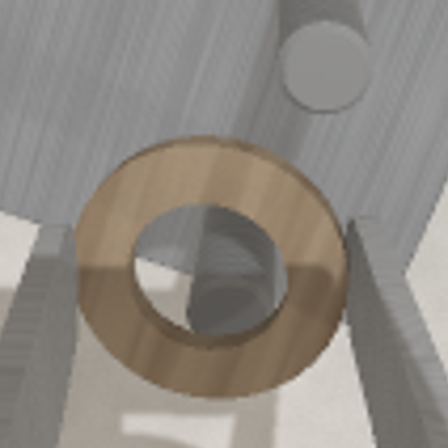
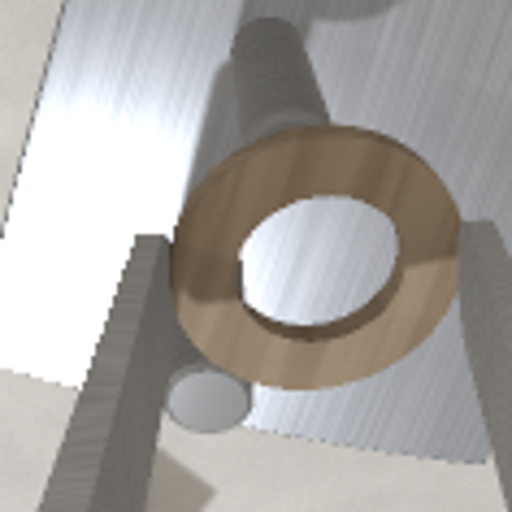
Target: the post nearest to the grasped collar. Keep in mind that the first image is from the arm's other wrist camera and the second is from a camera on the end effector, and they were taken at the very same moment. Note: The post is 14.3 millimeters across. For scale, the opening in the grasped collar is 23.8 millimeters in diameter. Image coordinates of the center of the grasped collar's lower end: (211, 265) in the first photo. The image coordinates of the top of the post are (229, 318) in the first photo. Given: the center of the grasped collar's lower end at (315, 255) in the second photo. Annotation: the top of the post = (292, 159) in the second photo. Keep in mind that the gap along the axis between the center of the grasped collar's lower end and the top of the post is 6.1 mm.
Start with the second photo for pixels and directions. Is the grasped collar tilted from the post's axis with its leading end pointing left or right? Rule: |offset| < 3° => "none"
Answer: Left

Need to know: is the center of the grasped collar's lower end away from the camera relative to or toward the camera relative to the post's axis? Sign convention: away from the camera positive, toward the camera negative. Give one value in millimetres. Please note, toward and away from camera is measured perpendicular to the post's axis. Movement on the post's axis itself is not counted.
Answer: 13

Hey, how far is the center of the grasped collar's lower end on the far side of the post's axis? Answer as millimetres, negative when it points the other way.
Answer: 13

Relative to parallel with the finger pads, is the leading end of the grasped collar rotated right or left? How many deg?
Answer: Can't tell exactly from this view: probably between 37° left and 6° left. A closer look or another angle would help.

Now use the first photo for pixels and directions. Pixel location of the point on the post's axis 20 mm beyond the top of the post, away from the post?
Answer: (221, 388)

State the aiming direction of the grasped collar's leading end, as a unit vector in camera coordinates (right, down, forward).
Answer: [0.16, -0.26, 0.95]

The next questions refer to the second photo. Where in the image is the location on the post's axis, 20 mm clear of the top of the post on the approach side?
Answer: (305, 217)

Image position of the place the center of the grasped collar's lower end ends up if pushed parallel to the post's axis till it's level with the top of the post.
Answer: (310, 237)

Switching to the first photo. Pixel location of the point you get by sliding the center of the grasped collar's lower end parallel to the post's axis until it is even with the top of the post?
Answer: (214, 247)

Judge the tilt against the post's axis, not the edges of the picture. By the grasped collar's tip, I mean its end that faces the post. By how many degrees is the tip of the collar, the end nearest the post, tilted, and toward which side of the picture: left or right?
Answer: 6° to the right

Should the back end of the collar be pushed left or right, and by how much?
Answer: Right, 6°
